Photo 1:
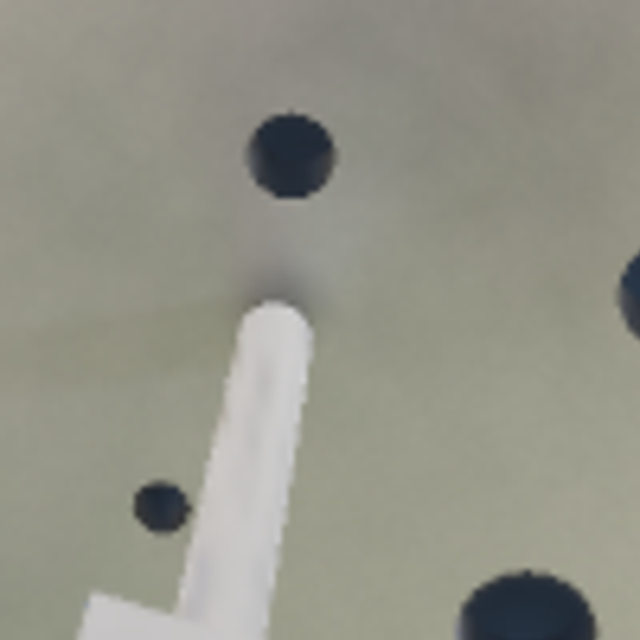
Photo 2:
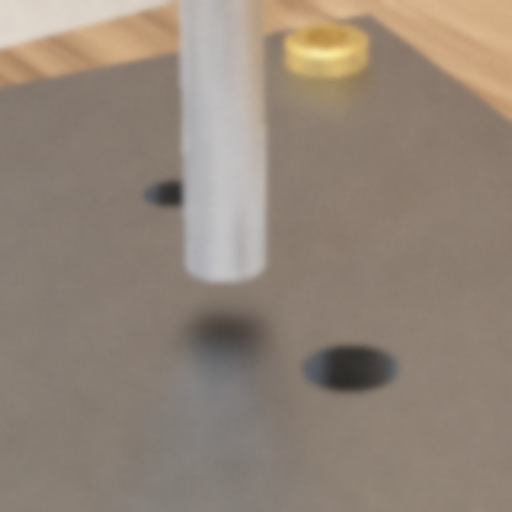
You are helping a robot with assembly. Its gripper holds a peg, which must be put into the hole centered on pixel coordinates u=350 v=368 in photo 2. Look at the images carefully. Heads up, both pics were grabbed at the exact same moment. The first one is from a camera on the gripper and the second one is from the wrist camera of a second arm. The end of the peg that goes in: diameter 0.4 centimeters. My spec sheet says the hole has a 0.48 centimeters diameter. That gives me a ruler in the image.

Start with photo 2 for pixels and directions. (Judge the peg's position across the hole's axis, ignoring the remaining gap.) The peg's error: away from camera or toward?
Away from the camera.
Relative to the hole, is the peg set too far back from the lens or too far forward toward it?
Too far back from the lens, 7 mm.
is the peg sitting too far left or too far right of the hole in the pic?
too far left
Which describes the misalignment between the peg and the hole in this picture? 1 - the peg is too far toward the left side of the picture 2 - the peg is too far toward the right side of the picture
1
